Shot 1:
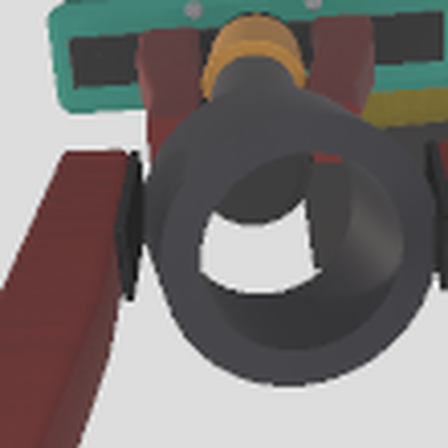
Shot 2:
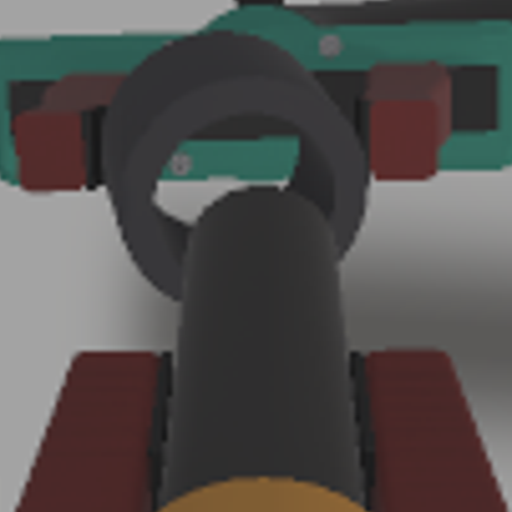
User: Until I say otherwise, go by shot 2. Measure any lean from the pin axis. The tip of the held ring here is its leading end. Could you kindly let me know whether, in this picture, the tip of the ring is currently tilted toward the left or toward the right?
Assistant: The tip is tilted toward the right.
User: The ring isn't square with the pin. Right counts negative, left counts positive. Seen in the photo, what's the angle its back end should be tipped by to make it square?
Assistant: -13°
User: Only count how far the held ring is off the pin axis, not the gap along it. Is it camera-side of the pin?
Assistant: No.
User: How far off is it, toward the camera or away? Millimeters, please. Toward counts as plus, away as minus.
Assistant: -1 mm
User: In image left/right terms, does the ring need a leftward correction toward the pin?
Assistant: No
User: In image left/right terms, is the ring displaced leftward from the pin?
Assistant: Yes
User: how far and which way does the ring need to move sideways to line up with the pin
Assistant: 2 mm right
